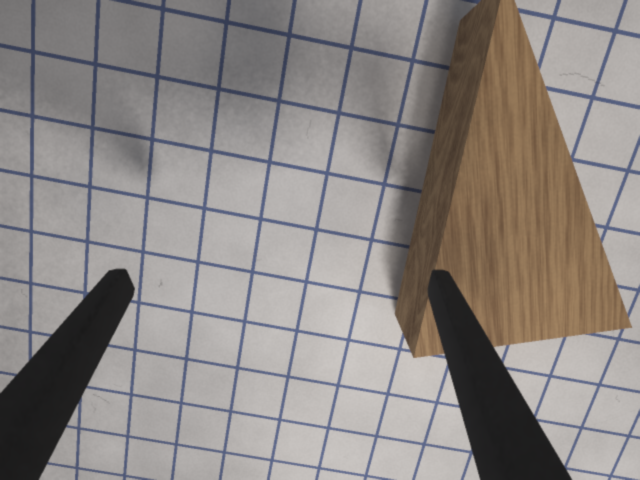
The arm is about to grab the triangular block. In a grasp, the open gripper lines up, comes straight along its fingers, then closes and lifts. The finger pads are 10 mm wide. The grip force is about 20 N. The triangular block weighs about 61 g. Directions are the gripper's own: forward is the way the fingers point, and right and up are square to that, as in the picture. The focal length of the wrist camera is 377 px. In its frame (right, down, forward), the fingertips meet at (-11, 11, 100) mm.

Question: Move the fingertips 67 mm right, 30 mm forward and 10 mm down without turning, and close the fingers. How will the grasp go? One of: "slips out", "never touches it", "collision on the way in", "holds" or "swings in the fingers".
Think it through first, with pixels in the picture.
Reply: Open fingertips: (370, 238) and (603, 239)
Their height above the table: 10 mm
Way in: clear.
The fingers overlap it by 27 mm from their tips.
Width at the pads: 57 mm
Once gripped, the pads press on it about 20° from head-on.
Weight: about 61 g
Center of mass: (492, 227)
The pads can hold that.
Answer: holds

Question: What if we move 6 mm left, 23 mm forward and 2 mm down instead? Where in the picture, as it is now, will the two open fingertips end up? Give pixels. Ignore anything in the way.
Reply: (142, 232) and (393, 233)

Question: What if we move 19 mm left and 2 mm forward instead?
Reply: (64, 273) and (356, 274)

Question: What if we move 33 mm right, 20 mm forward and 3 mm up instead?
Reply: (262, 225) and (525, 225)

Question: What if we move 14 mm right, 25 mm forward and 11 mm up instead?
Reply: (199, 193) and (463, 193)

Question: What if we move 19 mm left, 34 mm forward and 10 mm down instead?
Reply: (124, 231) and (348, 232)
